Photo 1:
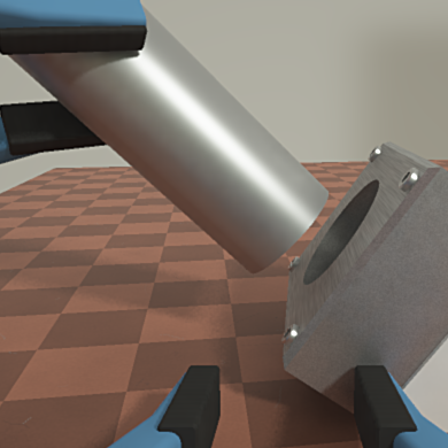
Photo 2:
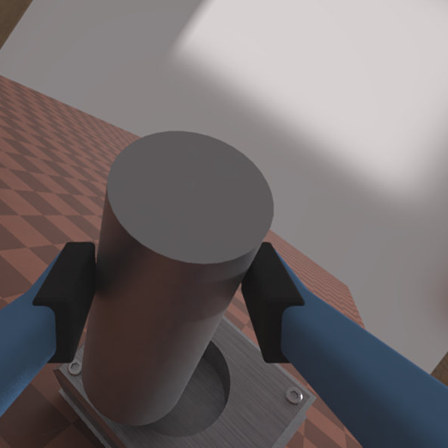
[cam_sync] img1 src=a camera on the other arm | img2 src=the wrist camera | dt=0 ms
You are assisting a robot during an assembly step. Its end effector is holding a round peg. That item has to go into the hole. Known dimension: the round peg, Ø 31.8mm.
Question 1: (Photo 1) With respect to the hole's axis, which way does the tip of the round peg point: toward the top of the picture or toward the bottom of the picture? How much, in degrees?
down, 9°

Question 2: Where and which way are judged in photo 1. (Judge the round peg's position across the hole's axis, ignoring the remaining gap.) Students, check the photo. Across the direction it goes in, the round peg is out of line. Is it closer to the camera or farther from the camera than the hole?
Farther

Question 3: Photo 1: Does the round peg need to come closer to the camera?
Yes.

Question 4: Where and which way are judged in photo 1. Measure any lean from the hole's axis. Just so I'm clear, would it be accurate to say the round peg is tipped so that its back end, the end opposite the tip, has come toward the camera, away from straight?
Yes

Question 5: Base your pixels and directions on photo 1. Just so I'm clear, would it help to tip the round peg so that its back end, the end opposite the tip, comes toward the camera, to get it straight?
No
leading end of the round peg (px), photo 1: (287, 231)
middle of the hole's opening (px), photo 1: (339, 232)
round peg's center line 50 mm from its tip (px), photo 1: (150, 101)
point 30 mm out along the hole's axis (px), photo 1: (245, 166)
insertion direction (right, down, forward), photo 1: [0.82, 0.55, 0.15]
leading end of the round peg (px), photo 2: (134, 369)
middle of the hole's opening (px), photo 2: (177, 379)
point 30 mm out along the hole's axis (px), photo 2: (179, 345)
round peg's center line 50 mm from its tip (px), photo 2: (160, 286)
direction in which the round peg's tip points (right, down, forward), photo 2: [-0.17, 0.68, 0.71]
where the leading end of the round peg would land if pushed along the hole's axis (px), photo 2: (135, 379)
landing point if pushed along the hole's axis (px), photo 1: (317, 251)
